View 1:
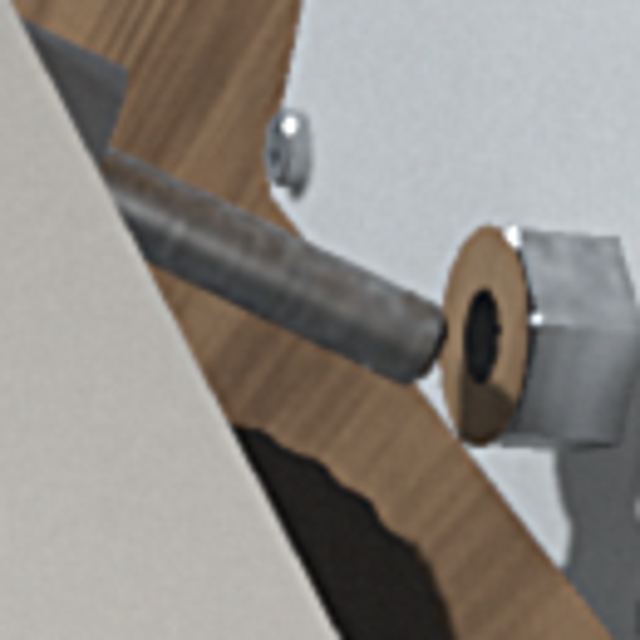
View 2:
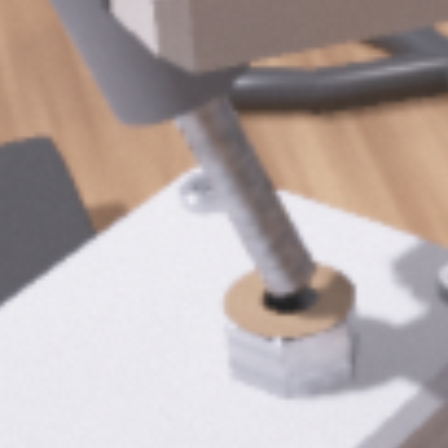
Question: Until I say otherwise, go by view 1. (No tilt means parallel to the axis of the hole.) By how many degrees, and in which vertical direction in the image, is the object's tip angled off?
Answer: 20.0° down
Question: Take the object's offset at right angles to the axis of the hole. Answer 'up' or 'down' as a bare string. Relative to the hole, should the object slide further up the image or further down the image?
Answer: up
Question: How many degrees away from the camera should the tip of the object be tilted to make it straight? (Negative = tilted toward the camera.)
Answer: 3.7°
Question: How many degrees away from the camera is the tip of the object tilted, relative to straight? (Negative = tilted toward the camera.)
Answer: -3.7°
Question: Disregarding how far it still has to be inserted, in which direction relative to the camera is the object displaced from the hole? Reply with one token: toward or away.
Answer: away
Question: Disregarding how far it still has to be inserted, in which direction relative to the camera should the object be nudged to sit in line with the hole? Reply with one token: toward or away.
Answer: toward
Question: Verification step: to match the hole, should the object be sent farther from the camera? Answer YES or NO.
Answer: NO
